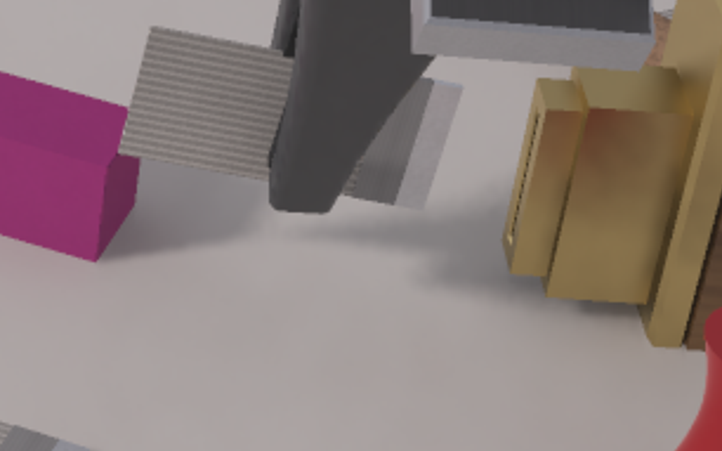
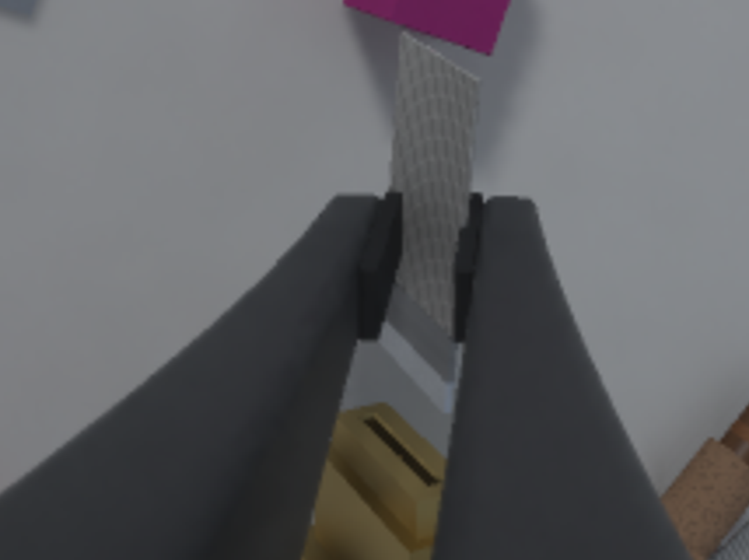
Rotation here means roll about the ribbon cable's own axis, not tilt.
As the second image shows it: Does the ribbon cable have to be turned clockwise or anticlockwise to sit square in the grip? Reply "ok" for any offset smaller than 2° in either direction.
Clockwise
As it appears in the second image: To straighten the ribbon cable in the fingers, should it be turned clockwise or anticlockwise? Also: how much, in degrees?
31° clockwise
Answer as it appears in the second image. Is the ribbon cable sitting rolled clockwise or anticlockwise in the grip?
Anticlockwise
